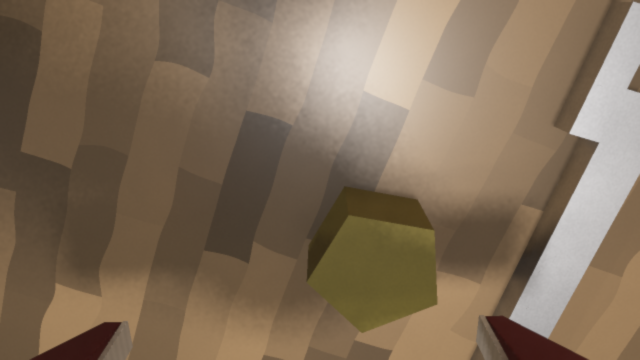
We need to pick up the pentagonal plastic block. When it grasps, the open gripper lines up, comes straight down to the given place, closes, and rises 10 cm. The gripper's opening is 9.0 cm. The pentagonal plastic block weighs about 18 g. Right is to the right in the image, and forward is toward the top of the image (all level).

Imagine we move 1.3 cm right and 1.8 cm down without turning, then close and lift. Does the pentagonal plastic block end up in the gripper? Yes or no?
Yes

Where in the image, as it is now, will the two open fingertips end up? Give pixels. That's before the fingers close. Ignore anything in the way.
(199, 294) and (502, 289)
